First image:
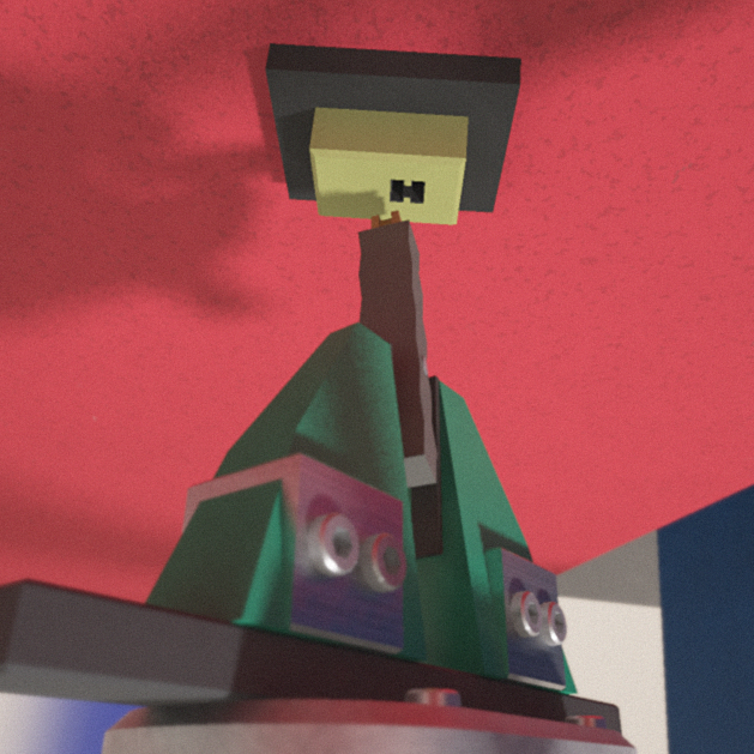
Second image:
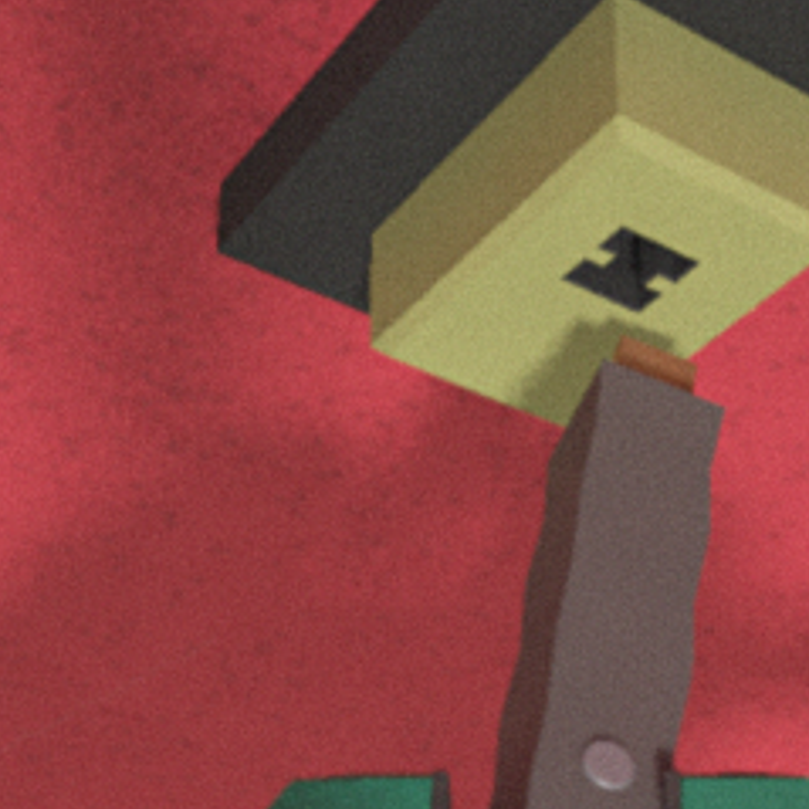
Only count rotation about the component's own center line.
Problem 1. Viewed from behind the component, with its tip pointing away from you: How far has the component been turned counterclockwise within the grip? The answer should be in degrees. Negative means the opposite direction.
-22
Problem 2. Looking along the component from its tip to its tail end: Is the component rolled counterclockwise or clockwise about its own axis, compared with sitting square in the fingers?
counterclockwise
